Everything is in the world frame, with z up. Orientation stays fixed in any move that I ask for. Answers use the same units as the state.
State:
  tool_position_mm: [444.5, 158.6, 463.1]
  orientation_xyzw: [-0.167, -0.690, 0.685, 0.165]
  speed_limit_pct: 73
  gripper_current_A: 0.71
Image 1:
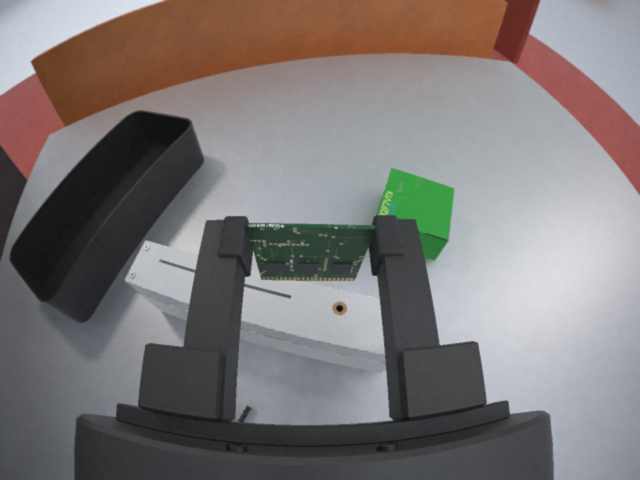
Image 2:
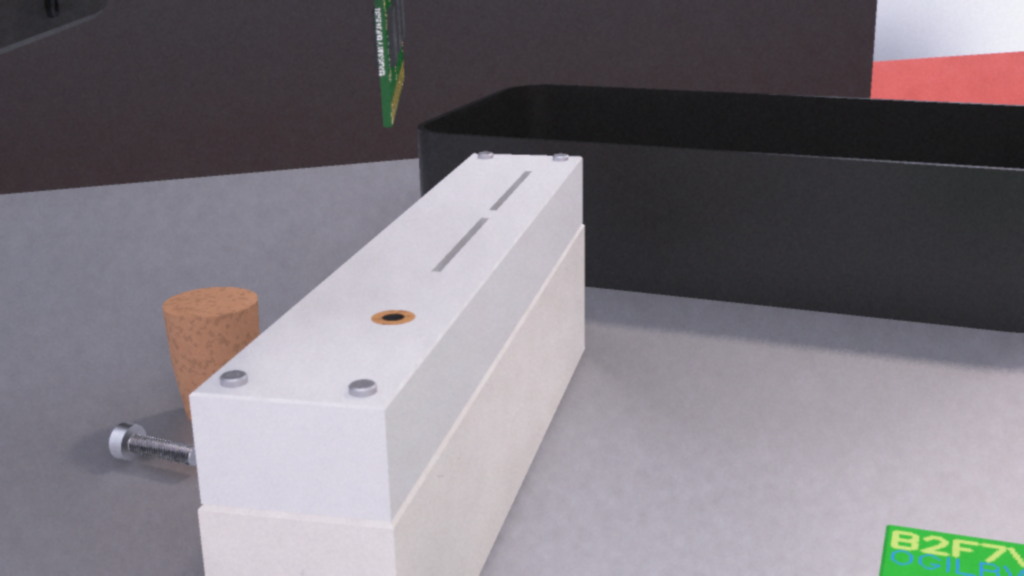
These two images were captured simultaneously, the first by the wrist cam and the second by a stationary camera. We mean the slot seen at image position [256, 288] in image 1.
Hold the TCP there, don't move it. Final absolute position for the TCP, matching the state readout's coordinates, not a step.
[444.5, 158.6, 463.1]

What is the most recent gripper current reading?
0.71 A

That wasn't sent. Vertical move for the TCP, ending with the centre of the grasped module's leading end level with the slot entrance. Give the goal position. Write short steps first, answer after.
Now at [444.5, 158.6, 463.1]
Move by [0.0, 0.0, -38.4]
x: 444.5 + 0.0 = 444.5
y: 158.6 + 0.0 = 158.6
z: 463.1 - 38.4 = 424.7
Answer: [444.5, 158.6, 424.7]
